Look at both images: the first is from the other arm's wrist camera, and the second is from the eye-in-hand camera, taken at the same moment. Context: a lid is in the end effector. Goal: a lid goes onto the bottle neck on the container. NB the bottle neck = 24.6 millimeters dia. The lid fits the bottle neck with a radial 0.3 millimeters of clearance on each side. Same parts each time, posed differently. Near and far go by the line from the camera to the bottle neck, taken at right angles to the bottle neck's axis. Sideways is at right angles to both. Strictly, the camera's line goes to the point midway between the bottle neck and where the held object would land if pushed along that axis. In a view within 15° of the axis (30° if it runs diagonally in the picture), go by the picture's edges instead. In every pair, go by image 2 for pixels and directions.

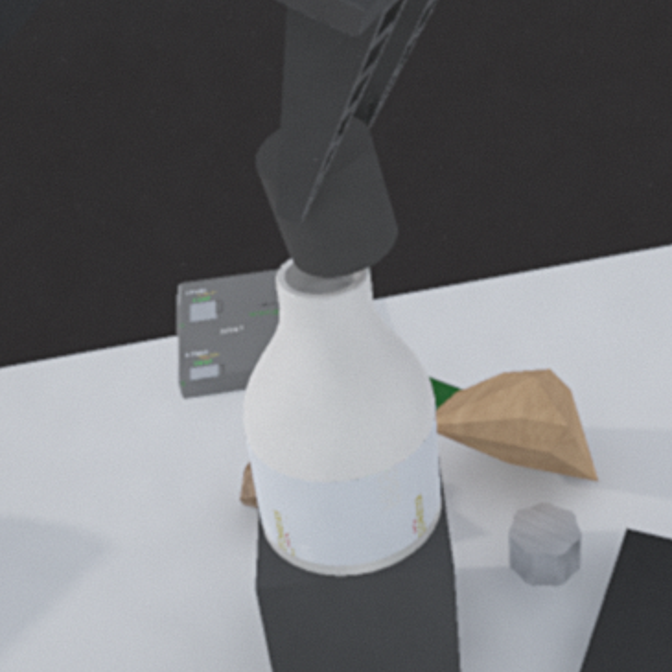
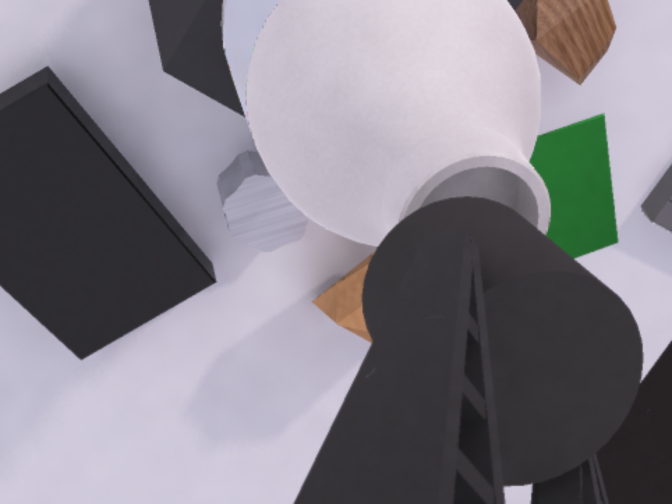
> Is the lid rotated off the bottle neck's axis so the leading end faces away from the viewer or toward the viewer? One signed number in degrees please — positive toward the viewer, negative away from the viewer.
-10
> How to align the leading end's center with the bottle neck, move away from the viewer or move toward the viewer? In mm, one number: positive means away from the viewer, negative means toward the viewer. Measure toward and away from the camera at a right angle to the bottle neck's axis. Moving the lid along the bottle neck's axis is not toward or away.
-0.4
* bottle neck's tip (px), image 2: (476, 227)
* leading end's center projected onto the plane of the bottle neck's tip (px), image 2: (437, 254)

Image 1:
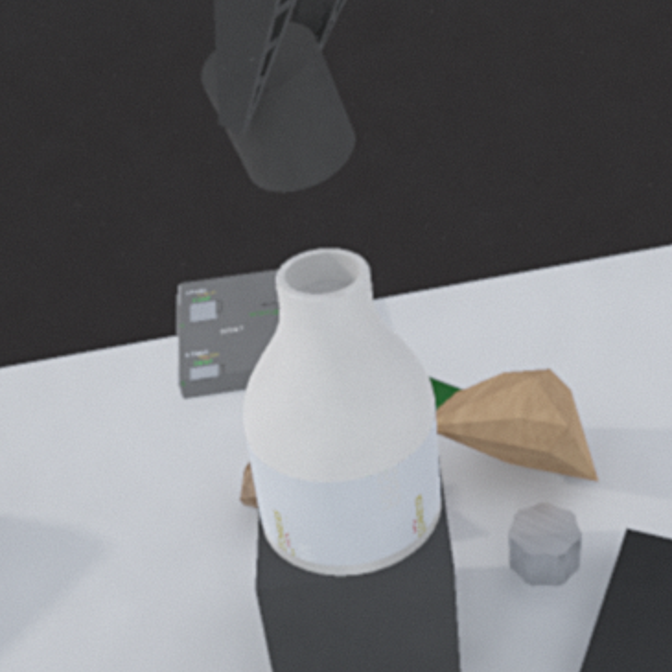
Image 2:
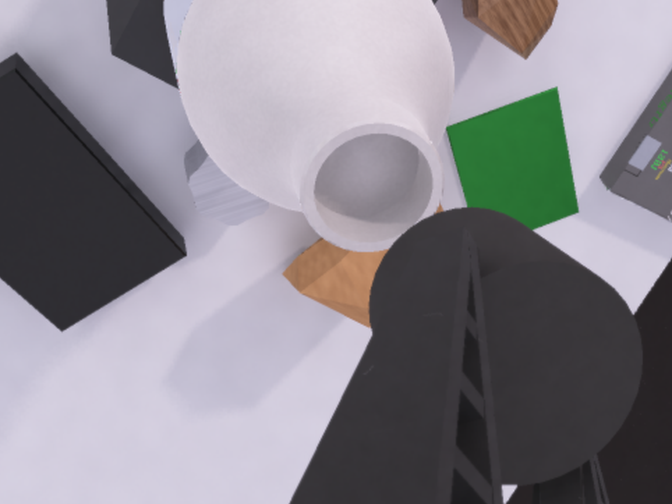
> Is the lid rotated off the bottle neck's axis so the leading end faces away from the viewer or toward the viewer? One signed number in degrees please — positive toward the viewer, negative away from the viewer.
-17
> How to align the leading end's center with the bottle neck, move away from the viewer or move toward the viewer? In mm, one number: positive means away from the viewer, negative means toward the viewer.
-3.9
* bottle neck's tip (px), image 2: (374, 190)
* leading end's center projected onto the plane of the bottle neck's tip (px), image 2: (407, 196)

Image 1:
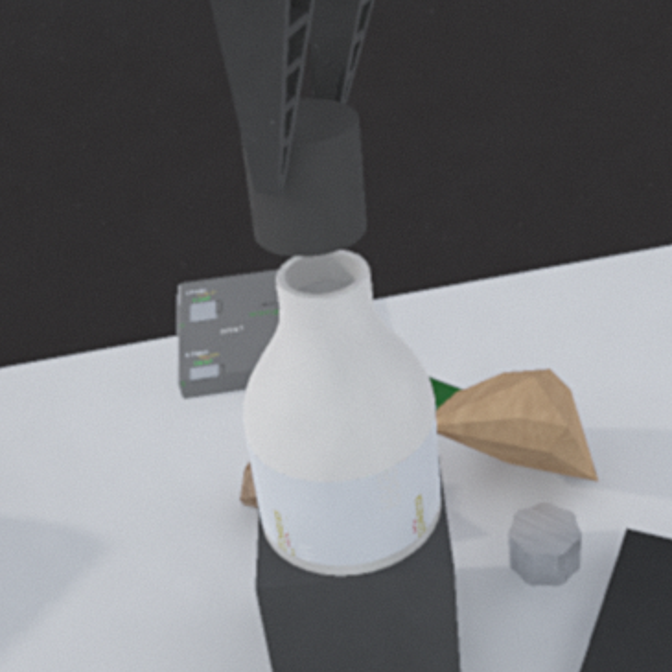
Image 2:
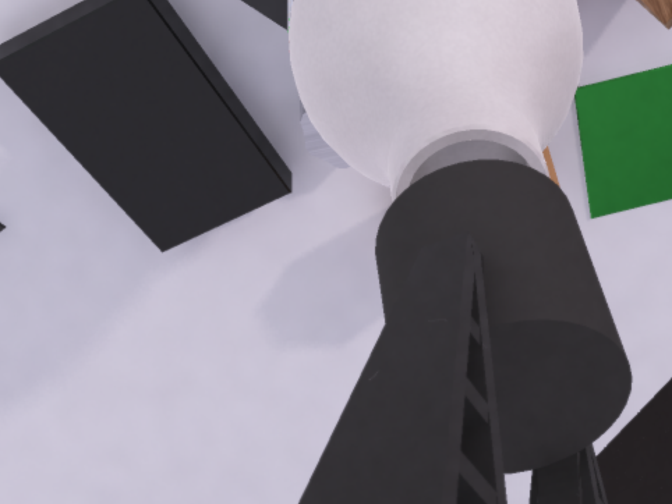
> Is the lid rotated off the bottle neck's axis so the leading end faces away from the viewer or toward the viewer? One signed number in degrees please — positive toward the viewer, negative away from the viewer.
3
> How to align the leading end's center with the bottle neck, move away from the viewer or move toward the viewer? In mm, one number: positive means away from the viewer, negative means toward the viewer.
3.4
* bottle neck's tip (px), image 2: (472, 197)
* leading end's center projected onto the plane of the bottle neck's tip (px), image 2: (462, 181)
